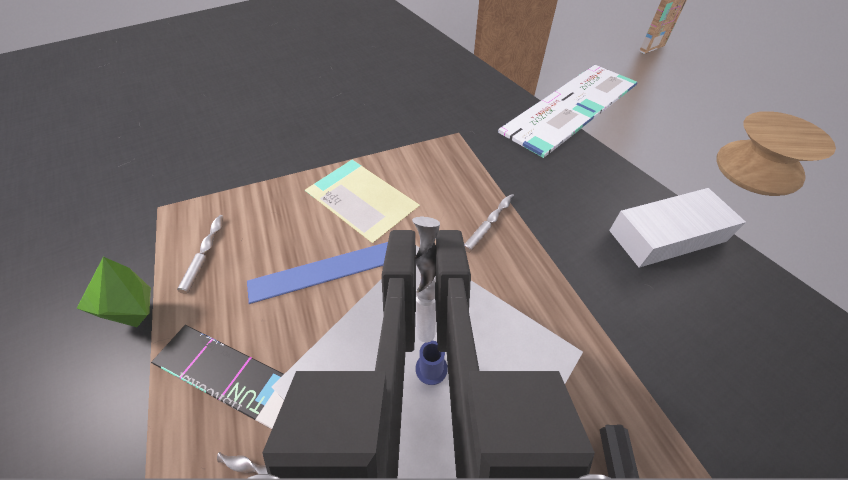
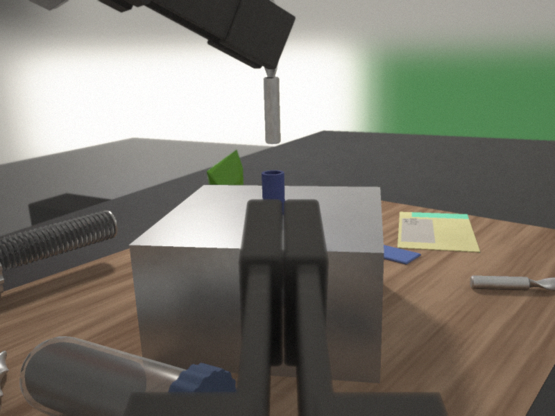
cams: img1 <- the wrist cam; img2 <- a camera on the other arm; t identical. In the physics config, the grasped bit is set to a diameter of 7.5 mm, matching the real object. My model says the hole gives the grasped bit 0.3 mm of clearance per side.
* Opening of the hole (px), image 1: (432, 352)
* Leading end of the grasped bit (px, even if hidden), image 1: (425, 334)
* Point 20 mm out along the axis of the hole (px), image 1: (432, 332)
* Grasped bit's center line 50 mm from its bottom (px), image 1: (426, 262)
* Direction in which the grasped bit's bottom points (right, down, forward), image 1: [0.00, 0.62, 0.78]
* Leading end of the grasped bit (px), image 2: (273, 143)
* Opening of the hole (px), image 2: (272, 172)
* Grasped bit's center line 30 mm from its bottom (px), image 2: (271, 78)
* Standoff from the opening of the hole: 13.6 mm
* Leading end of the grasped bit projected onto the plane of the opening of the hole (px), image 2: (274, 171)
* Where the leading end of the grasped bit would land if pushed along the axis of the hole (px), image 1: (425, 347)
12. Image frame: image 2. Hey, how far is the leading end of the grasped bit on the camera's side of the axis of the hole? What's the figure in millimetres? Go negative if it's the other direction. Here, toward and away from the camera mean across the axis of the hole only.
-3.4
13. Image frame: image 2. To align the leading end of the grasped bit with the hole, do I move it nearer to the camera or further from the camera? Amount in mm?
Nearer, 3.4 mm
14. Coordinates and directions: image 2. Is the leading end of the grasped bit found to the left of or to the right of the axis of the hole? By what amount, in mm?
Right, 0.6 mm
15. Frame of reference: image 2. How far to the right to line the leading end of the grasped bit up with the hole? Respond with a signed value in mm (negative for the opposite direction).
-0.6
